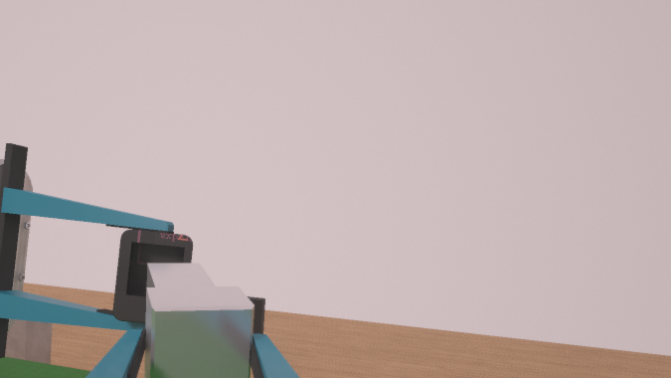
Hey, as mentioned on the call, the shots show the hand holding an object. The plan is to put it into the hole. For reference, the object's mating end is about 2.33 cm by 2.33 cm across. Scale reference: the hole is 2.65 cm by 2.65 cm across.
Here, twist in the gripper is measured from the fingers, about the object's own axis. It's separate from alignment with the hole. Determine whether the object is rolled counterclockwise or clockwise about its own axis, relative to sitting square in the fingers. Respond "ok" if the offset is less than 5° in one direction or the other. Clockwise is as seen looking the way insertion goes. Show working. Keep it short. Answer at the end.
Across its leading end, its midline runs from [146, 288] to [198, 288]
Square in the fingers, that would run from [146, 288] to [198, 287]
So it's rolled about 0°
So: ok
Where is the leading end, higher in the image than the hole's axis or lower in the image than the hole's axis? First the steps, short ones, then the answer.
Leading end at [172, 288], hole at [155, 271]
Gap along the axis ≈ 28.3 mm
Pushed straight in, it lands at [172, 281]
Its miss has a component of 10.7 px down in the image
Scale that way ≈ 2.01 px/mm
Offset = 10.7 / 2.01 = 5.3 mm
So: lower
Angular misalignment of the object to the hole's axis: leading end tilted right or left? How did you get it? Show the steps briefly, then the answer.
Leading end at [172, 288]
50 mm back along its center line: [190, 329]
If it were straight, that would be at [172, 304]
The difference has a component of 18.4 px right
At about 2.81 px/mm, that's 18.4 / 2.81 = 6.5 mm
Its rear end leans asin(6.5 / 50) = 7° that way, so its leading end points left
So: left
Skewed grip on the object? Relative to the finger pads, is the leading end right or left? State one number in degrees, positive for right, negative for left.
-11
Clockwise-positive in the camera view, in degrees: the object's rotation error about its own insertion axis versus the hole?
-5°
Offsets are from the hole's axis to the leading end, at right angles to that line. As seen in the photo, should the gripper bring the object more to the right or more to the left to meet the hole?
It should bring it more to the left.
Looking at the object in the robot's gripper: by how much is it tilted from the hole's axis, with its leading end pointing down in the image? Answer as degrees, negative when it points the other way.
-10
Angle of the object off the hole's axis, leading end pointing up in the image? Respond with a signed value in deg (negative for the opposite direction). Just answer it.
10
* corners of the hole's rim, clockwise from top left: [131, 241], [184, 247], [179, 300], [125, 294]
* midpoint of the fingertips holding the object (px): [196, 340]
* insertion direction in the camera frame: [-0.04, 0.01, 1.00]
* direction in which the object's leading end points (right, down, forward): [-0.17, -0.18, 0.97]
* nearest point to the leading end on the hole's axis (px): [153, 276]
